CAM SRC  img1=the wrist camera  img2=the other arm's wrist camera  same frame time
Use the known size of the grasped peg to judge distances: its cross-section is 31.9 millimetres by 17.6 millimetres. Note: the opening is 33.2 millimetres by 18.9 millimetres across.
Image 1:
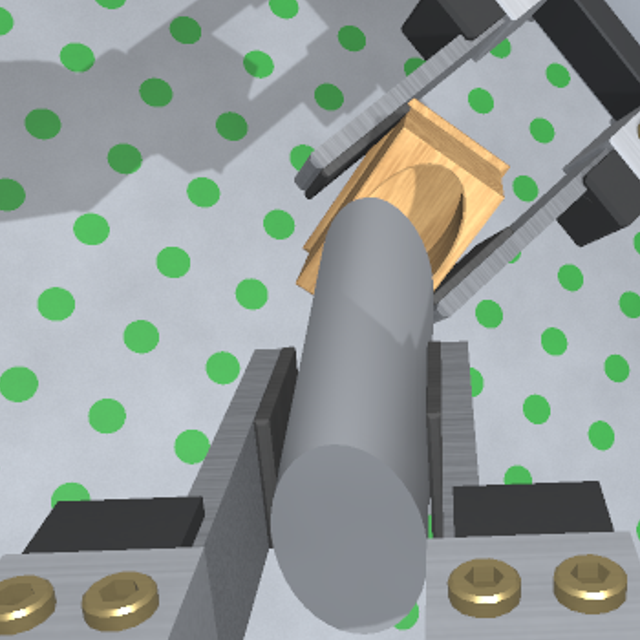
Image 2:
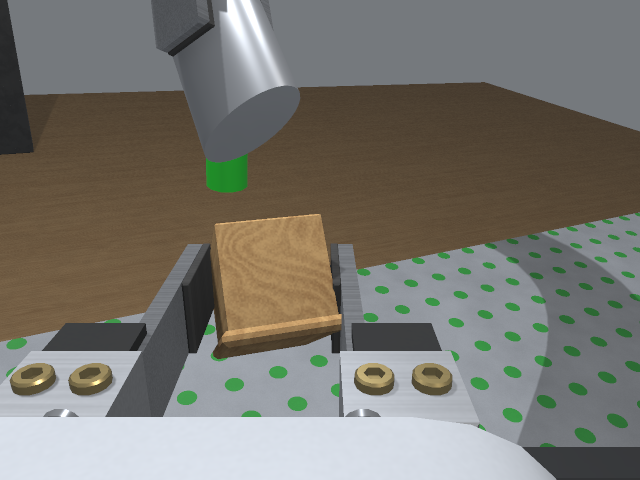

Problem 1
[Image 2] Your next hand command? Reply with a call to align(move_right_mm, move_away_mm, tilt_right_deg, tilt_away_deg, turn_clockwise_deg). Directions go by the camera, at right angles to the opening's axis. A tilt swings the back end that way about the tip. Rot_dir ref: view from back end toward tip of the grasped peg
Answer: align(-2.6, 0.7, 10, -9, 39)
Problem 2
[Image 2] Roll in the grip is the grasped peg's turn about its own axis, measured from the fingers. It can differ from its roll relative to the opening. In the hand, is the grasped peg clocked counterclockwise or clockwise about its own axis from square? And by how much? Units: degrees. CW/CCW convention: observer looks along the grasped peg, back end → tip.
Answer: 1 deg counterclockwise
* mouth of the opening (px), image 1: (397, 242)
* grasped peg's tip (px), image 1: (377, 286)
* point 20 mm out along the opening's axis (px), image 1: (390, 278)
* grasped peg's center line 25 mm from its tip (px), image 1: (367, 386)
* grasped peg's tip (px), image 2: (251, 126)
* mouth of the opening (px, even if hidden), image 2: (257, 241)
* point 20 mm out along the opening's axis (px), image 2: (246, 164)
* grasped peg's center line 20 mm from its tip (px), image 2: (228, 67)
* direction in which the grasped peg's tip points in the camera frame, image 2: [0.34, 0.87, -0.36]
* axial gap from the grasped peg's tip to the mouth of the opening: 29.8 mm
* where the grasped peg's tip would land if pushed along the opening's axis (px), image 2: (268, 239)
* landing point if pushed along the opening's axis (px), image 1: (390, 230)
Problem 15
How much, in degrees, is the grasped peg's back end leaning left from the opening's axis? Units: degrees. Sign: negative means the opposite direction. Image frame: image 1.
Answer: -4
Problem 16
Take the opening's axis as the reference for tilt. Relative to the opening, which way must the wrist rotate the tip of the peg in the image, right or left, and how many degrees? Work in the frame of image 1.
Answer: Right, 4 degrees
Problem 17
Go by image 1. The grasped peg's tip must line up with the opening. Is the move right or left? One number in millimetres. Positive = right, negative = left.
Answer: 1.7
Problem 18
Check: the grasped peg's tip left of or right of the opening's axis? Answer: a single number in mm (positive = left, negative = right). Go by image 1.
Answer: 1.7
